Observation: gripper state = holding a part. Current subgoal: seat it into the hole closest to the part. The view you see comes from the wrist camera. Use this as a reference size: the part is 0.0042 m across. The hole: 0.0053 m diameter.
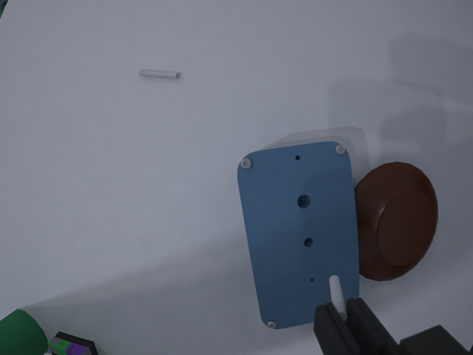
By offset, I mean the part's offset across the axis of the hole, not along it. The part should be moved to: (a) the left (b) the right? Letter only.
a
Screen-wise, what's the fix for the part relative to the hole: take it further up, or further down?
Take it further up on the screen.
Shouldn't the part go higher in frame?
Yes
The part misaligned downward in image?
Yes
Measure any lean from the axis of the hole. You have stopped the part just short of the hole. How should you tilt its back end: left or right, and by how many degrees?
Right, 16.2°
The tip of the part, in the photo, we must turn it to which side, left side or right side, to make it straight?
left
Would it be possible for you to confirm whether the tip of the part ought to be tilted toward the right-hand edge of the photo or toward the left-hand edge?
It ought to be tilted toward the left-hand edge.
